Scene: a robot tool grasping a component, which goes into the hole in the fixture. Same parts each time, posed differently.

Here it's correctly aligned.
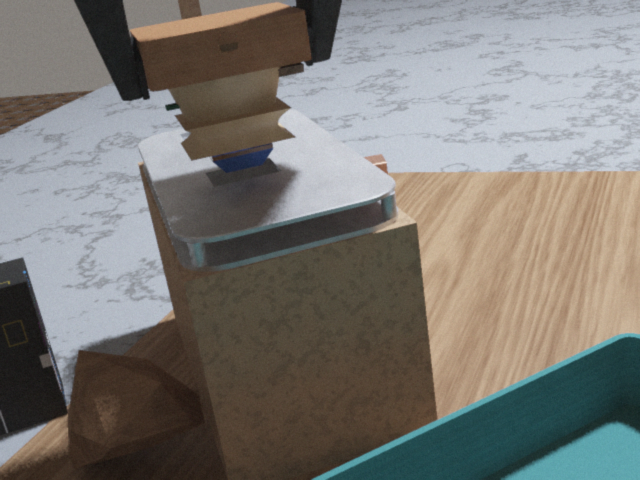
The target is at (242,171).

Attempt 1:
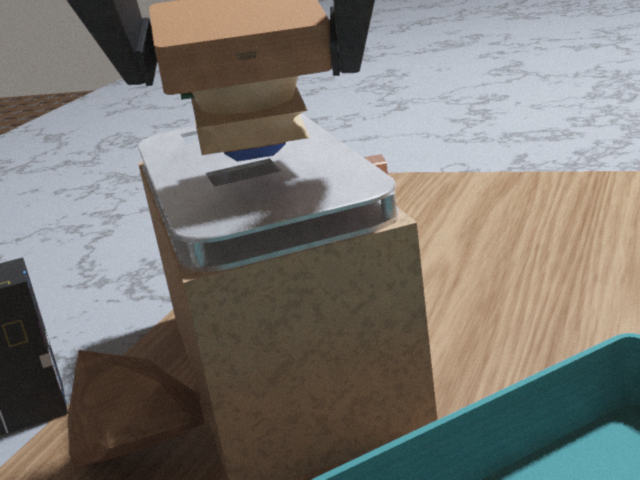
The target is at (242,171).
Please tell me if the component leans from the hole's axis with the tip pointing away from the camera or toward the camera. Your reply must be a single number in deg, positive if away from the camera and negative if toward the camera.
14
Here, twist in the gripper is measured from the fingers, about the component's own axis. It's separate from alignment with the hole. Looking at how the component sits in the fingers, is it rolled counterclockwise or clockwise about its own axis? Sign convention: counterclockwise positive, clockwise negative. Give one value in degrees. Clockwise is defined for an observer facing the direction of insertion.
15
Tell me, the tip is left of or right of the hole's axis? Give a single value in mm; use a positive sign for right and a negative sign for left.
5.2
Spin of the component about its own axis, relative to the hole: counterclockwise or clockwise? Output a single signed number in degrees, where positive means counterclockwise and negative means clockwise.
-6
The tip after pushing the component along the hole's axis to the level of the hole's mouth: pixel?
(256,169)

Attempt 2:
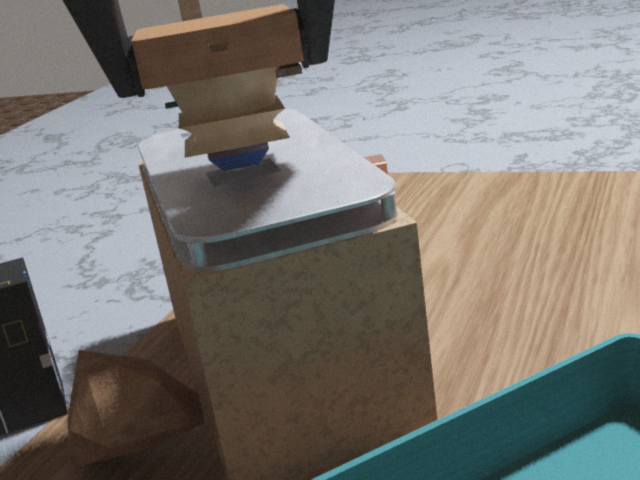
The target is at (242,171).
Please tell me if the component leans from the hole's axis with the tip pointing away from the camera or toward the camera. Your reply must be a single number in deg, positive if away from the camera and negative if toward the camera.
-1
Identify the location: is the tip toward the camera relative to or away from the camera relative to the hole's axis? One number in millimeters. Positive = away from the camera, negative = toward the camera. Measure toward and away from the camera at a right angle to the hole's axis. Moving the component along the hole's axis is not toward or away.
5.2
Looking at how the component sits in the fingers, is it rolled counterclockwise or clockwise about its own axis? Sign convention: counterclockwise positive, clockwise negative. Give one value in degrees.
2
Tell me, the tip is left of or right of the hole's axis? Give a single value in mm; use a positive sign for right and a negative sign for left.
-0.4
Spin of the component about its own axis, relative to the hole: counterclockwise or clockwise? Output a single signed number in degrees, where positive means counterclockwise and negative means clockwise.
-8
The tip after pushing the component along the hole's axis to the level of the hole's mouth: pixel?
(241,168)

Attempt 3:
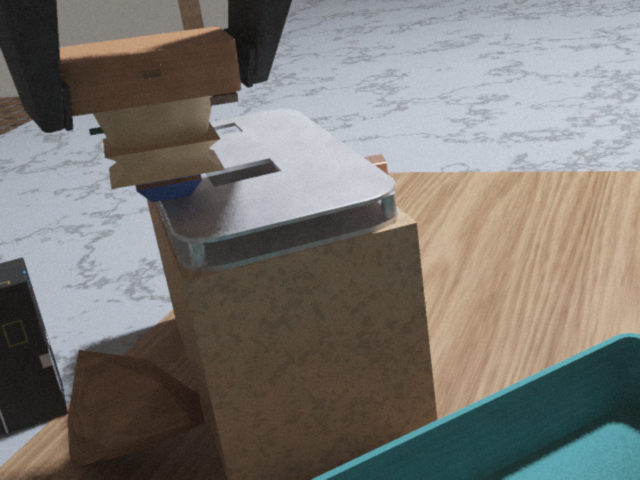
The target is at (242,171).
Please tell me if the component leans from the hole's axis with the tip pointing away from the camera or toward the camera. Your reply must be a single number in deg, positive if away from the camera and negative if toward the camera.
0
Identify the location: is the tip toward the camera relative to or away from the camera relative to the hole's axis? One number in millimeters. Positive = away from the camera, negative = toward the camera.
-12.0
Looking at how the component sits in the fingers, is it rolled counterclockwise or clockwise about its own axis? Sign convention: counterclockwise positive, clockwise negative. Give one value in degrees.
-22
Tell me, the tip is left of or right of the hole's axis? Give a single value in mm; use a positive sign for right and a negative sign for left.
-27.3
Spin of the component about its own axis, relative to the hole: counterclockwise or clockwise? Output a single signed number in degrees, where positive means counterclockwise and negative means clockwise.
-2
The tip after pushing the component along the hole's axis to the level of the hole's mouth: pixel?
(170,196)

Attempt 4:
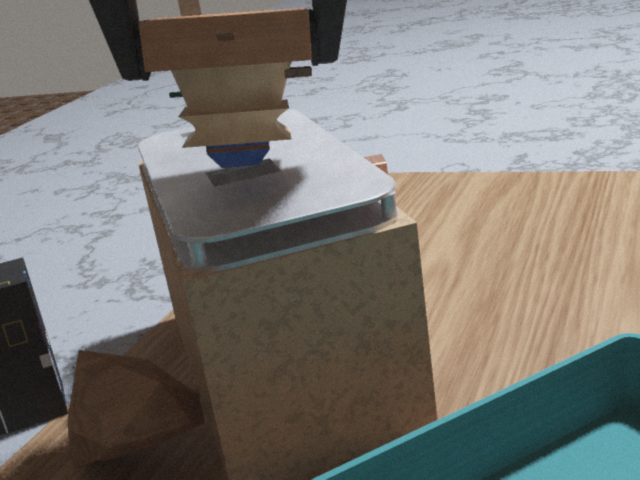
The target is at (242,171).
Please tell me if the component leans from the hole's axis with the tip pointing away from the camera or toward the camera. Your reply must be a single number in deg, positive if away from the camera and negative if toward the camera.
-6
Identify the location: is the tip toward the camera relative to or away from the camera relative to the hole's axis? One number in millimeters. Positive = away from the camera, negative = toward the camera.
-3.3
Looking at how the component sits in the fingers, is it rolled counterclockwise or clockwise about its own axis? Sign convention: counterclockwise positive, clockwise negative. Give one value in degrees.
0
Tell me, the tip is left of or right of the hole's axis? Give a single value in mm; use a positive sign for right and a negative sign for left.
-0.3
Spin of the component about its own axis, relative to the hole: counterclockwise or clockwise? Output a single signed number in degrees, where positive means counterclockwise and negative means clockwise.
-13
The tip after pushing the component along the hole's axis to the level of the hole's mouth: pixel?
(242,174)

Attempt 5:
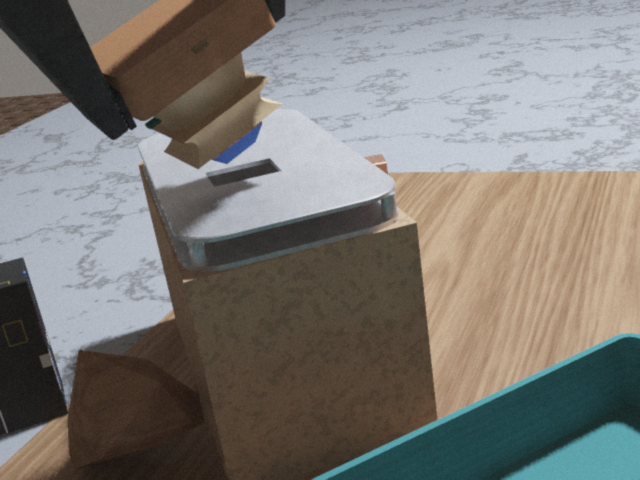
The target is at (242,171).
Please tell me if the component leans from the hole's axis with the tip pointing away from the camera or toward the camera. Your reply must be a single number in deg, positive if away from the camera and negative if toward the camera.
12
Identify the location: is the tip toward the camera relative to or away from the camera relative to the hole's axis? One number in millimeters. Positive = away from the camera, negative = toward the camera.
-6.3
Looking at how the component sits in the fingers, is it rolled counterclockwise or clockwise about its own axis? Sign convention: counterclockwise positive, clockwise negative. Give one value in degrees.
0
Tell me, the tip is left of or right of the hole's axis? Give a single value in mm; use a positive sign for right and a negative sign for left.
-1.5
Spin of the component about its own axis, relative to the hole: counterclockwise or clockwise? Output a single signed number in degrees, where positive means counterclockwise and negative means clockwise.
17
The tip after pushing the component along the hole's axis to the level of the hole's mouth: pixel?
(239,177)

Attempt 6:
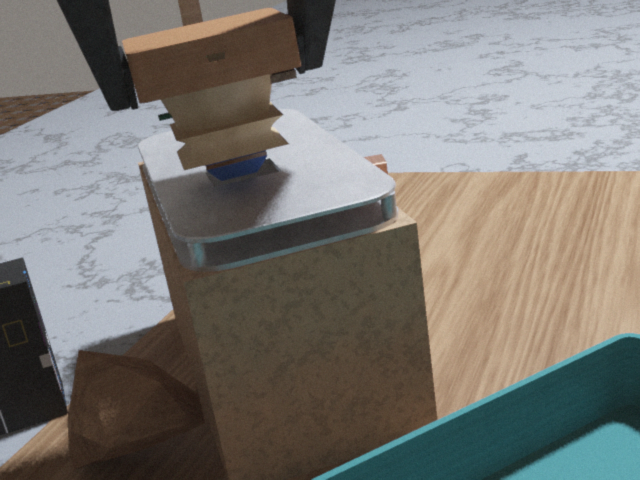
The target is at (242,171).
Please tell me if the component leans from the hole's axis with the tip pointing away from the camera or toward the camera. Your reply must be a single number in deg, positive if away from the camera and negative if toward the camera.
0
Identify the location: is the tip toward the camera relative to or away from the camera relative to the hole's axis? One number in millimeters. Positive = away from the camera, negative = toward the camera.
-1.4
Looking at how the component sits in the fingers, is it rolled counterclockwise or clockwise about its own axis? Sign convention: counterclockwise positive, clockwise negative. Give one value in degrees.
-4
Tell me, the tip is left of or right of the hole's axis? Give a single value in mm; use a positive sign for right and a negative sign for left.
-2.1
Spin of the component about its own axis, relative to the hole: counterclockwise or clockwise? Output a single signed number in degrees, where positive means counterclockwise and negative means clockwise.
-2
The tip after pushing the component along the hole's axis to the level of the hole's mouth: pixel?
(237,174)

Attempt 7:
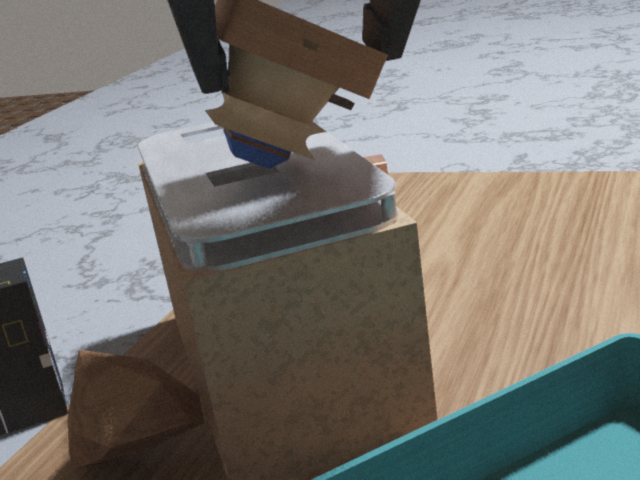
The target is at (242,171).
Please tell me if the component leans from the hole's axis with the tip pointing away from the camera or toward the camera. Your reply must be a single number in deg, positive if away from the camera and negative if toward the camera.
-6
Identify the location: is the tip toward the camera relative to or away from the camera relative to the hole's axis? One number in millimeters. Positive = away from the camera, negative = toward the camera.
-4.5
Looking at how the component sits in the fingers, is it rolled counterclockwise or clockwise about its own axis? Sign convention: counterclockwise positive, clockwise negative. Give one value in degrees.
-2
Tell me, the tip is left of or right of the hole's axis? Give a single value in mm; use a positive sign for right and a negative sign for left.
3.2
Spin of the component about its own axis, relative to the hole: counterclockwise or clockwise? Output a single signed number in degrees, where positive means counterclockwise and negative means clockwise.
-2
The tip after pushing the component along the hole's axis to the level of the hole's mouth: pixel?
(252,173)
